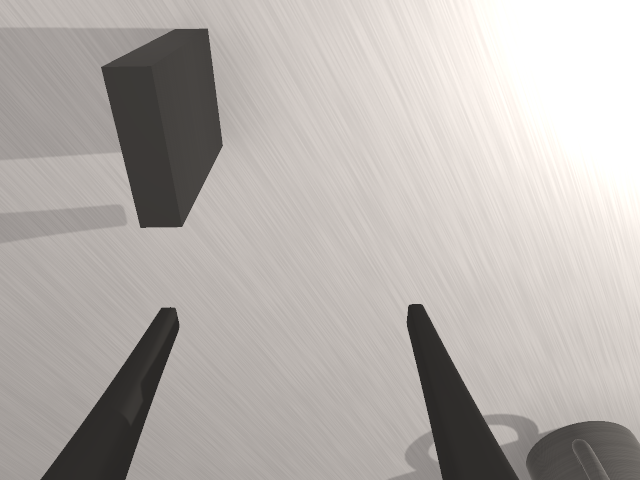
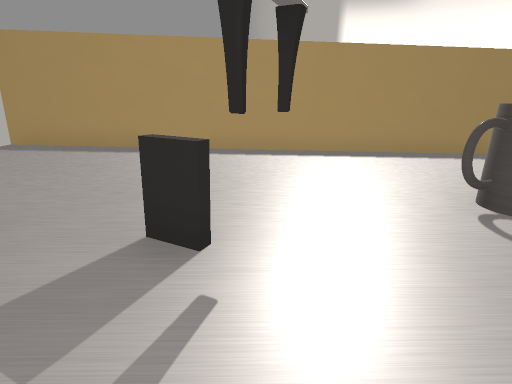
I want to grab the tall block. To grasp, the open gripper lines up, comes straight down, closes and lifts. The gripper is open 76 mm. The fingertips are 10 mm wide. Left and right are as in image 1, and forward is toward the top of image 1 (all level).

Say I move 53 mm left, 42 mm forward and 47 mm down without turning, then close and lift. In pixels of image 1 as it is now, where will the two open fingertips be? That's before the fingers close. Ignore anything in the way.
(48, 146) and (254, 143)

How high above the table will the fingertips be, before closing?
51 mm

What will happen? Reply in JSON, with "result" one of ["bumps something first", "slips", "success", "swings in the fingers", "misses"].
{"result": "success"}

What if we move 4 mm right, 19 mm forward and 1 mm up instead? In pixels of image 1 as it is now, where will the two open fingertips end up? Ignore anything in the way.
(179, 272) and (425, 269)

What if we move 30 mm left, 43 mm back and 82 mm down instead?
(173, 279) and (318, 277)
